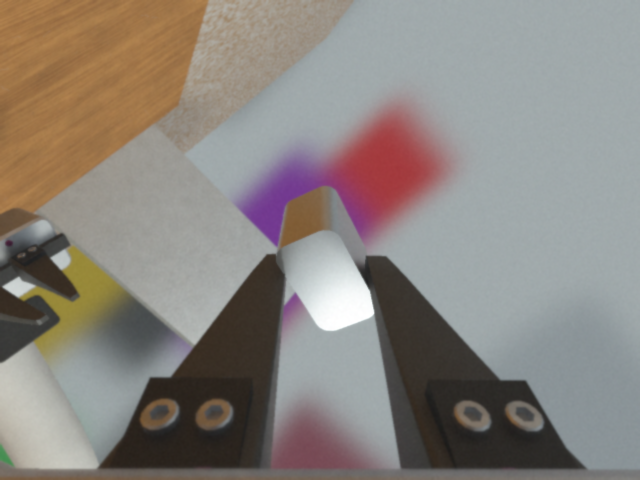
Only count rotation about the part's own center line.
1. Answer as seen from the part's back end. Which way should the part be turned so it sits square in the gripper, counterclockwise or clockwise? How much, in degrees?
28° clockwise
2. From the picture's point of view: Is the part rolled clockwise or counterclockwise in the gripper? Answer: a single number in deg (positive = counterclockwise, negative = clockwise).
+28
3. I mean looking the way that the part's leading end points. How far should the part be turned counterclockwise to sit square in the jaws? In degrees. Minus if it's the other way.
-28
